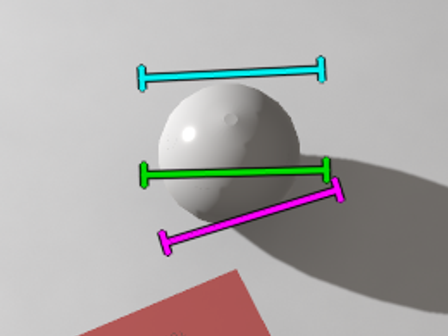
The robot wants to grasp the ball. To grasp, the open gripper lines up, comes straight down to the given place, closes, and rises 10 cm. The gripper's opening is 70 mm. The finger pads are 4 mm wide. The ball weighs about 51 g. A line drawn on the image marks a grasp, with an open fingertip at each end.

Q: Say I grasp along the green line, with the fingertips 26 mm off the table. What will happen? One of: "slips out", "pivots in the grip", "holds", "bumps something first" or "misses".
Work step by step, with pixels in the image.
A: Open fingertips: (144, 175) and (326, 170)
Way in: clear.
The fingers overlap it by 28 mm from their tips.
Width at the pads: 53 mm
Once gripped, the pads press on it about 10° from head-on.
Weight: about 51 g
Center of mass: (229, 154), 7 mm horizontally from the middle of where it's gripped
The pads can hold that.
Answer: holds
